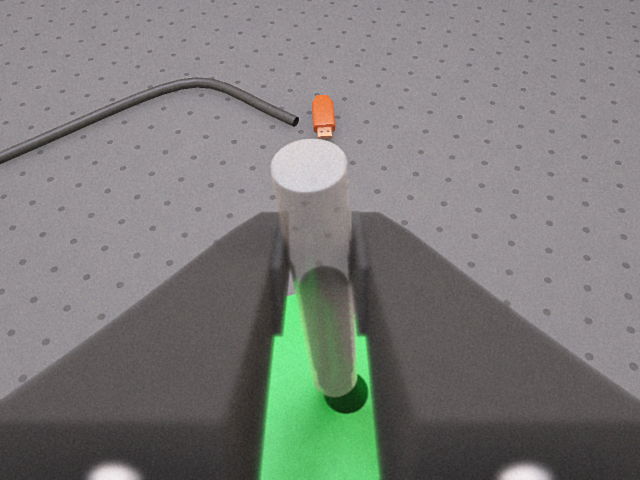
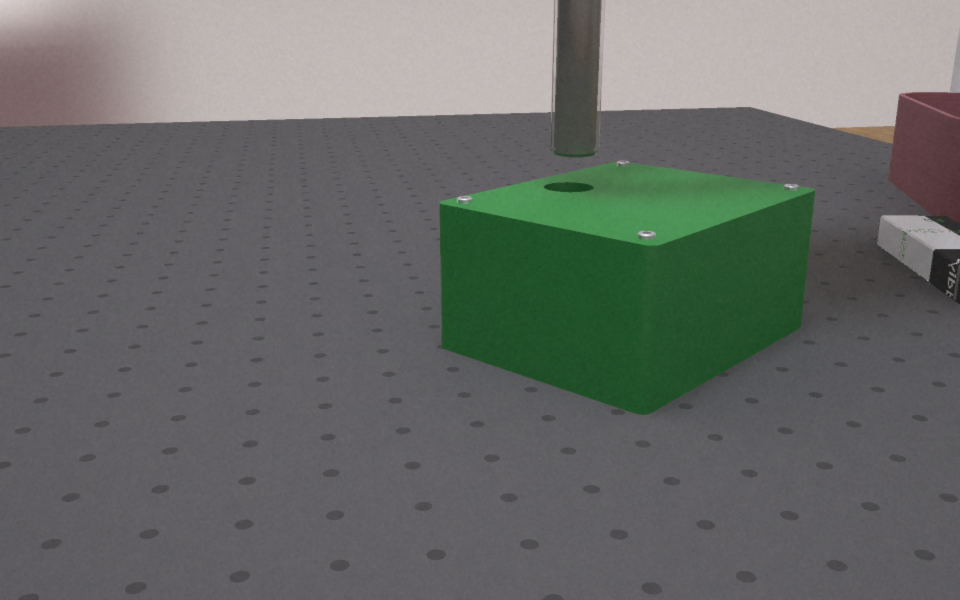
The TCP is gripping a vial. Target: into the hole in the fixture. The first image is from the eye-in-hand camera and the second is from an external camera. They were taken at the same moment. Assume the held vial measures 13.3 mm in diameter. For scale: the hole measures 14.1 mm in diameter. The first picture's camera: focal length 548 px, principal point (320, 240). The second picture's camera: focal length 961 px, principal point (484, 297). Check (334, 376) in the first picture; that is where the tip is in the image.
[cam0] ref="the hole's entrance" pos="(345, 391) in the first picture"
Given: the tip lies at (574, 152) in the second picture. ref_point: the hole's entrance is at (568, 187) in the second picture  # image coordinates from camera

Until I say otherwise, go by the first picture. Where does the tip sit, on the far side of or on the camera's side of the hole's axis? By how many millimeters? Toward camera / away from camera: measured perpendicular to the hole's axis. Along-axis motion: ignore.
0.4 mm to the far side
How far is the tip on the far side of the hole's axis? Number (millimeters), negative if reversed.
0.4
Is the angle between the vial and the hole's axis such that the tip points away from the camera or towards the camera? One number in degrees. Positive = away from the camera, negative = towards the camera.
-1.3
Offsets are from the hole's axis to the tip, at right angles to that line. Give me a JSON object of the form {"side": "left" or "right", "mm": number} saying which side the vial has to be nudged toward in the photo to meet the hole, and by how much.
{"side": "right", "mm": 3.5}
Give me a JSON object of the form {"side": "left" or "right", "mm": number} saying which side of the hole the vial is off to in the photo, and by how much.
{"side": "left", "mm": 3.5}
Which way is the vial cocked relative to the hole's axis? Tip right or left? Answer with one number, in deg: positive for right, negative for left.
3.0
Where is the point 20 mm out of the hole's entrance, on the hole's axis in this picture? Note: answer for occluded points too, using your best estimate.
(347, 364)
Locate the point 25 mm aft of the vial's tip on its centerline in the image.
(329, 335)
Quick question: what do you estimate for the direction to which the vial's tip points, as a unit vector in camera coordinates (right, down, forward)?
[0.07, 0.62, 0.78]
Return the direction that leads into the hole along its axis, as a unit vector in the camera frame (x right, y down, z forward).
[0.02, 0.61, 0.80]
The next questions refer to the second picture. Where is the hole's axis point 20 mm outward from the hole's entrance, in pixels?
(570, 114)
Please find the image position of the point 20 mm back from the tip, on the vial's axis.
(577, 78)
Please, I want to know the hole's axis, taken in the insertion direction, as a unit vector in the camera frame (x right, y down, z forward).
[0.00, 0.95, 0.31]
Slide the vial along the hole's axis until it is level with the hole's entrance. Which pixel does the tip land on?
(573, 189)
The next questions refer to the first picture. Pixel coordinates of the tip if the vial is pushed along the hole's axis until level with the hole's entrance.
(334, 390)
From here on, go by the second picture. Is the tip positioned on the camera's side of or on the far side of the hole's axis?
camera's side
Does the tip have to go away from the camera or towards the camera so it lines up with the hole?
away
